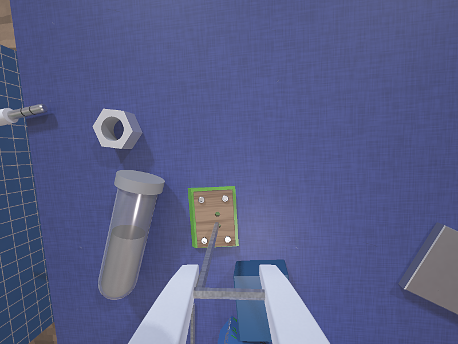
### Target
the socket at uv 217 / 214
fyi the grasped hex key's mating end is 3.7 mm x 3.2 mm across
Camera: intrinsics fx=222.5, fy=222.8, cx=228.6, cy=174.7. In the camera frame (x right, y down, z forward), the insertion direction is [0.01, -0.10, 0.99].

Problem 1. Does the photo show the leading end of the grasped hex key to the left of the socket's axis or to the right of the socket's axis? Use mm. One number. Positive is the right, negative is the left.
1.0

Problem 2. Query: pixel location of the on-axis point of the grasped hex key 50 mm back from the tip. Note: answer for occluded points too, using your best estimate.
(206, 264)

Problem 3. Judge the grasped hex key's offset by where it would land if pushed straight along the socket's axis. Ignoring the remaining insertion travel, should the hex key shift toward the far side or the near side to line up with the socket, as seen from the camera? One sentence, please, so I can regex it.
It should shift toward the near side.

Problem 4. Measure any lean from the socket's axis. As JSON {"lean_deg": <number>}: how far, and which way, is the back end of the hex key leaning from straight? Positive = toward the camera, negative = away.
{"lean_deg": -3}

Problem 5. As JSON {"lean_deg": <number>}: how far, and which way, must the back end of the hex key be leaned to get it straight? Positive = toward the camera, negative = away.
{"lean_deg": 3}

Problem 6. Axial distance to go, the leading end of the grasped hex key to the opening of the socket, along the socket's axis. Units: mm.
Can't tell exactly at this size: about 0 to 16 mm. A closer look would settle it.

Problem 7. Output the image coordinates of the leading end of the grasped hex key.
(216, 224)

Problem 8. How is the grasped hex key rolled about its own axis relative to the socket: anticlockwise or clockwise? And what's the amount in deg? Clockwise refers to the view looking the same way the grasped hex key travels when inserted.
Can't tell exactly from this view: probably between 43 degrees clockwise and 3 degrees anticlockwise. I'd look again from closer, or from another side.

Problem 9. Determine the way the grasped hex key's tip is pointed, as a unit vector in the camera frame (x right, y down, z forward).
[0.04, -0.15, 0.99]

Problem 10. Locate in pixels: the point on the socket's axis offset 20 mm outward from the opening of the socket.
(215, 223)
